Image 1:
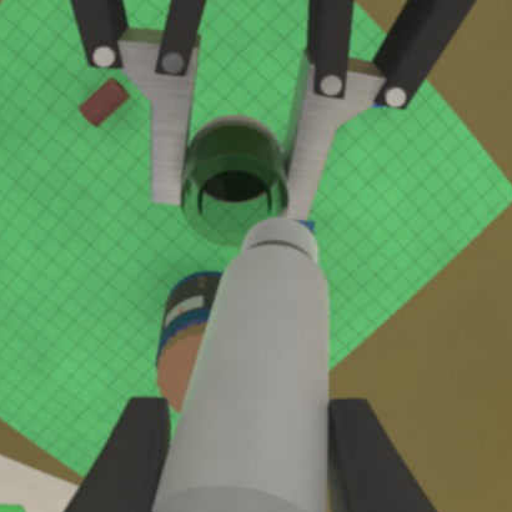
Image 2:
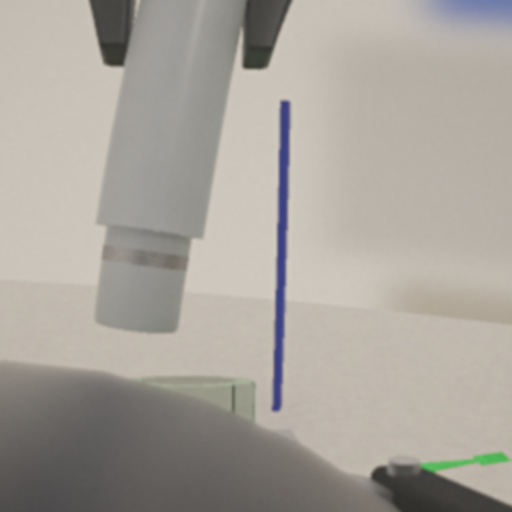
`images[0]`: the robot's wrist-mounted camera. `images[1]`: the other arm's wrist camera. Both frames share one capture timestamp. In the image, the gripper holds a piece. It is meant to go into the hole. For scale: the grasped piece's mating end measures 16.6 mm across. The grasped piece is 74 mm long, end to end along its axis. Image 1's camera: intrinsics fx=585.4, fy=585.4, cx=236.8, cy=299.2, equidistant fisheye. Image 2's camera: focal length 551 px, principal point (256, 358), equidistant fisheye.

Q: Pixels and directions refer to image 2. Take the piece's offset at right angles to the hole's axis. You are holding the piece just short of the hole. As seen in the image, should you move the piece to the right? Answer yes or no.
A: Yes
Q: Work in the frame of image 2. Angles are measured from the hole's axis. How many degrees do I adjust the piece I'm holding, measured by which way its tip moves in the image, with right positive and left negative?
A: 8°
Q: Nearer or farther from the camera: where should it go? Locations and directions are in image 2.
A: nearer
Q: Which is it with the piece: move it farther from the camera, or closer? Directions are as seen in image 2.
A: Move it closer to the camera, 6.3 mm.
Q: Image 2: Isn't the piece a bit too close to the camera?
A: No
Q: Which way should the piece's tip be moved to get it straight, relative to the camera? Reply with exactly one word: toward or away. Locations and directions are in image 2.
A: toward
